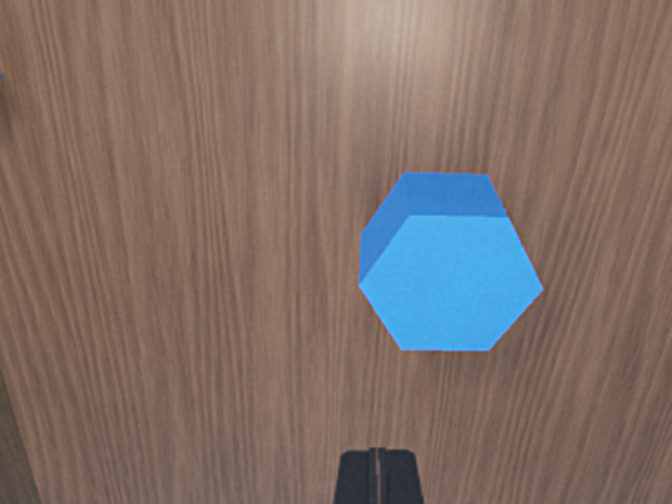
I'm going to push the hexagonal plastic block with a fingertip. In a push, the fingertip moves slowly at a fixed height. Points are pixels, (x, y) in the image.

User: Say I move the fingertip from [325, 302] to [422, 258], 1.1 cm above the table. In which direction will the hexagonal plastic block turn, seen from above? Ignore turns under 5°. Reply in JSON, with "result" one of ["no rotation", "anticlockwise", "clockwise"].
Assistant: {"result": "no rotation"}
